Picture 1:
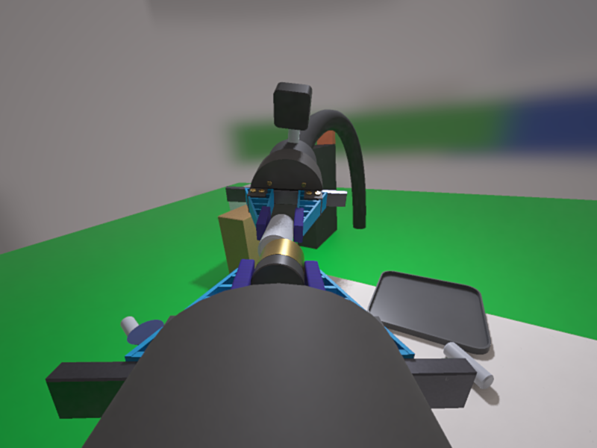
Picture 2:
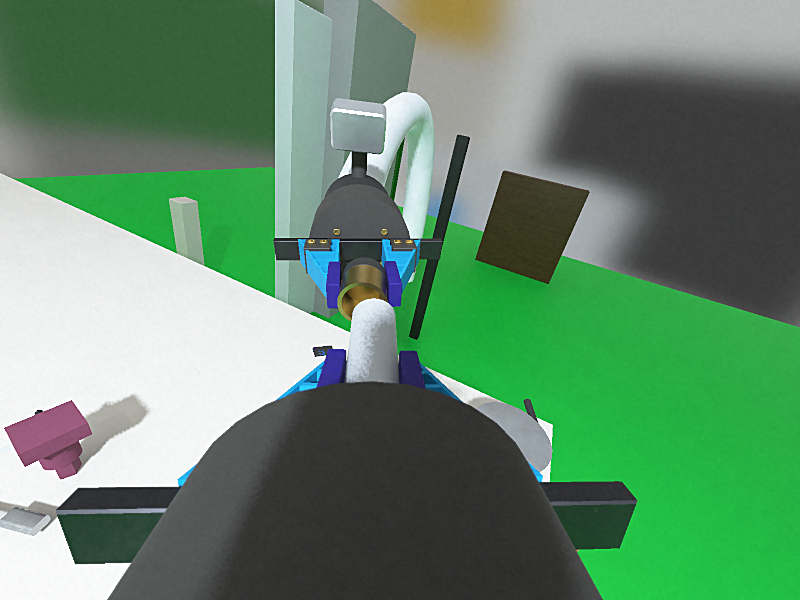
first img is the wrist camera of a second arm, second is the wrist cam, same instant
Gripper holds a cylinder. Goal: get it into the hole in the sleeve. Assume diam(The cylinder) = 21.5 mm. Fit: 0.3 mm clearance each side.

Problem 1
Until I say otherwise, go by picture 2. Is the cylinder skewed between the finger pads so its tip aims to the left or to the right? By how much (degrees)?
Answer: 0°
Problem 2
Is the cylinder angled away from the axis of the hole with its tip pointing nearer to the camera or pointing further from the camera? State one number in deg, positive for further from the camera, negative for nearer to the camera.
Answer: -2
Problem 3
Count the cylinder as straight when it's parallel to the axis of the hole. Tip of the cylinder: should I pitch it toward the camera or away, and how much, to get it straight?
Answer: Away, 2°
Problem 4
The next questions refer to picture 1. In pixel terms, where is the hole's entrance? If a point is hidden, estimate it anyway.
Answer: (282, 258)
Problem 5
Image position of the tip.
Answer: (274, 251)
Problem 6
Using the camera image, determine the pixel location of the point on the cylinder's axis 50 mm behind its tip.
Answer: (281, 227)
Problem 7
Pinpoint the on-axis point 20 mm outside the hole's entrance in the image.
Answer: (285, 245)
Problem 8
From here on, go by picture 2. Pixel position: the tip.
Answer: (374, 314)
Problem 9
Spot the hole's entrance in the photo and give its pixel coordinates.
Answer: (362, 304)
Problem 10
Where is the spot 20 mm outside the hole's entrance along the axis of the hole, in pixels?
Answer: (360, 326)
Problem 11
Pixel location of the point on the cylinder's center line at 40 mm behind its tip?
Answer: (372, 373)
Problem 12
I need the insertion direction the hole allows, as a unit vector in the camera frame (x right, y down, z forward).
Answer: [-0.06, -0.52, 0.85]
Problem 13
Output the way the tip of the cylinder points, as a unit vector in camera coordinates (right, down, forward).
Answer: [-0.05, -0.55, 0.83]
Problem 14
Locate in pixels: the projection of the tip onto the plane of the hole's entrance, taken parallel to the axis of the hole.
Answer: (374, 304)
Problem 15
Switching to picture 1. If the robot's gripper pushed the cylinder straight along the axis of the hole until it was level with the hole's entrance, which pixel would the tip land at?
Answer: (272, 258)
